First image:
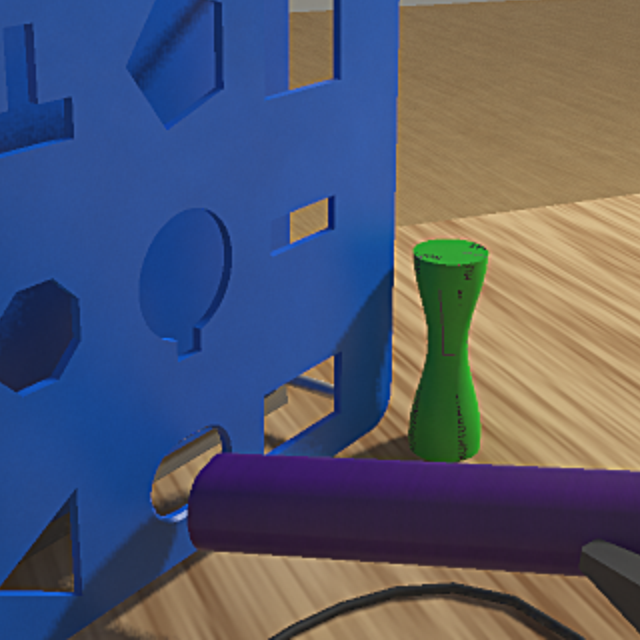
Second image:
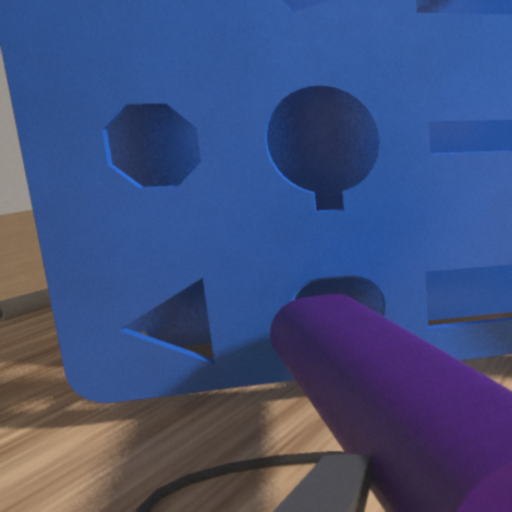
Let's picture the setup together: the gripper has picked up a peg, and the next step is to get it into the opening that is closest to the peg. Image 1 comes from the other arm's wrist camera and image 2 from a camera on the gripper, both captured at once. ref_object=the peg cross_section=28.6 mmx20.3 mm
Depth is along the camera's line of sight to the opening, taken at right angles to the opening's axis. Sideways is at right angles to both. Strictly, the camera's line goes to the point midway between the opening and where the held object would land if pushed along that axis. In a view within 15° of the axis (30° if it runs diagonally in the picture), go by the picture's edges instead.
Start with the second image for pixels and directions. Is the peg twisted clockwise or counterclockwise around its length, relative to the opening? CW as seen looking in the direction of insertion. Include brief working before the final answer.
Across its tip, its midline runs from (270, 335) to (363, 320)
Matched to the opening, that would run from (270, 337) to (363, 319)
So it's rolled about 2° clockwise
Answer: Clockwise
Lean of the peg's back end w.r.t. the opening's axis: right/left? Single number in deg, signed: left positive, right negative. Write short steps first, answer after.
Tip at (318, 327)
50 mm back along its center line: (366, 370)
If it were straight, that would be at (297, 408)
The difference has a component of 58.8 px right
At about 4.41 px/mm, that's 58.8 / 4.41 = 13.3 mm
Its back end leans asin(13.3 / 50) = 15° that way, so its tip points left
Answer: -15
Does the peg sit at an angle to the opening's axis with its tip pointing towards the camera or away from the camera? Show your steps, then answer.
Tip at (318, 327)
50 mm back along its center line: (366, 370)
If it were straight, that would be at (297, 408)
The difference has a component of 41.3 px towards the camera
At about 4.0 px/mm, that's 41.3 / 4.0 = 10.3 mm
Its back end leans asin(10.3 / 50) = 12° that way, so its tip points away from the camera
Answer: Away
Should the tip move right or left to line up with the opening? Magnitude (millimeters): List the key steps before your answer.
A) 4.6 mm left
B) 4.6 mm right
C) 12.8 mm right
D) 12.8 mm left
Tip at (318, 327), opening at (338, 309)
Gap along the axis ≈ 11.1 mm
Pushed straight in, it lands at (322, 315)
Its miss has a component of 14.3 px left
Scale that way ≈ 3.13 px/mm
Offset = 14.3 / 3.13 = 4.6 mm
Answer: B
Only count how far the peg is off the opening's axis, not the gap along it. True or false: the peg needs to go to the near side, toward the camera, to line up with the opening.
True
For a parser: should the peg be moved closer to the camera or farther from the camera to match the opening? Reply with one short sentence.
It should be moved closer to the camera.
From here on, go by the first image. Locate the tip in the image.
(211, 500)
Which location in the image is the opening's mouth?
(192, 473)
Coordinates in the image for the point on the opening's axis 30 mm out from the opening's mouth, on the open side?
(282, 509)
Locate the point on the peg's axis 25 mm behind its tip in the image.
(303, 505)
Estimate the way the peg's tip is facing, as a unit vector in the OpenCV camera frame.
[-0.96, 0.03, 0.29]
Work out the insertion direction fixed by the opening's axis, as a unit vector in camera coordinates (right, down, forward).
[-0.83, -0.17, 0.54]
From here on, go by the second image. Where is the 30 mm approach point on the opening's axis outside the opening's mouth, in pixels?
(331, 345)
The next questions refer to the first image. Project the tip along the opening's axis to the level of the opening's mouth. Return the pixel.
(179, 487)
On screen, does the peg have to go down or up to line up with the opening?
Up
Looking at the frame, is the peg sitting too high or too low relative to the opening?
Too low
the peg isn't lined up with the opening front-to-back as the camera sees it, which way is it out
forward, toward the camera
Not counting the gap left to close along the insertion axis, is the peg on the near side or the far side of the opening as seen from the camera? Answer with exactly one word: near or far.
near
